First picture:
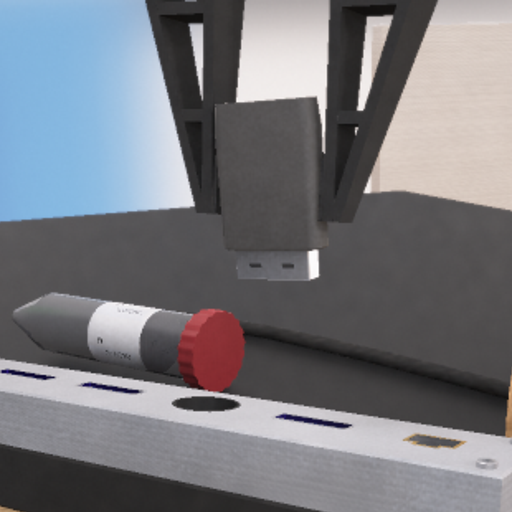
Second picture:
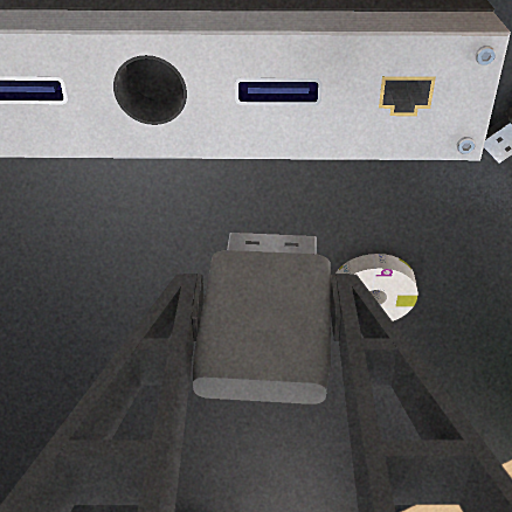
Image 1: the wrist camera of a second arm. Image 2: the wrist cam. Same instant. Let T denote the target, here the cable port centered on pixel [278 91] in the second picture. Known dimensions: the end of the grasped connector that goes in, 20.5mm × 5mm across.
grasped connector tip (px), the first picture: (277, 277)
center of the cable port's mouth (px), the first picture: (313, 421)
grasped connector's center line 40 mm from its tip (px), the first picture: (265, 108)
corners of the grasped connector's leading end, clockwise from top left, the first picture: (236, 279), (247, 275), (320, 276), (310, 280)
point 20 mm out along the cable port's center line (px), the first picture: (316, 347)
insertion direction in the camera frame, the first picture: [-0.03, 0.98, 0.21]
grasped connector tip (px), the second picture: (272, 241)
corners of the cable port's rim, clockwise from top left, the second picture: (238, 81), (318, 81), (317, 102), (238, 101)
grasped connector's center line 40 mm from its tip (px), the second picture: (259, 383)
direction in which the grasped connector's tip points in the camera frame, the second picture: [0.07, -0.70, 0.71]
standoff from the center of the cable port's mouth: 40 mm
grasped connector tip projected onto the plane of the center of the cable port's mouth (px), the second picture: (273, 158)
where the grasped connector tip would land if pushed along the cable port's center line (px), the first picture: (272, 435)

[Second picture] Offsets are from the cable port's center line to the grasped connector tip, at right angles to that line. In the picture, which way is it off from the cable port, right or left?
left

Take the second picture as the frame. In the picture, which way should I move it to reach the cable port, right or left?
right

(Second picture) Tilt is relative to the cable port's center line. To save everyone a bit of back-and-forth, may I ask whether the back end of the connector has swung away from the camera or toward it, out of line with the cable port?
Away

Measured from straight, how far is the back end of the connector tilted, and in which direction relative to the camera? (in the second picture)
7°, away from the camera

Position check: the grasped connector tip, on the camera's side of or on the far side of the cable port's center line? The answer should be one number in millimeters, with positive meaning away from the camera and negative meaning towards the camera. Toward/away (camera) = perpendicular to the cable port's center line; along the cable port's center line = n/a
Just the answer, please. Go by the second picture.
20

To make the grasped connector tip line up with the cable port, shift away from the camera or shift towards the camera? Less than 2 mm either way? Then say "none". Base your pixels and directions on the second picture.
towards

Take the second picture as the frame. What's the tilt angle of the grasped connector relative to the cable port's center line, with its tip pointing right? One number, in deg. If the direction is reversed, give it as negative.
3

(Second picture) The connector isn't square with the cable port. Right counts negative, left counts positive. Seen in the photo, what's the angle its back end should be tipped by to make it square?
-3°

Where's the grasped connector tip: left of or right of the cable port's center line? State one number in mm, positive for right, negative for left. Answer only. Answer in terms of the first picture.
-10

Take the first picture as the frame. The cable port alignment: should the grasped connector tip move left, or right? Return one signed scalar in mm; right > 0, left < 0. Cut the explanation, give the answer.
10
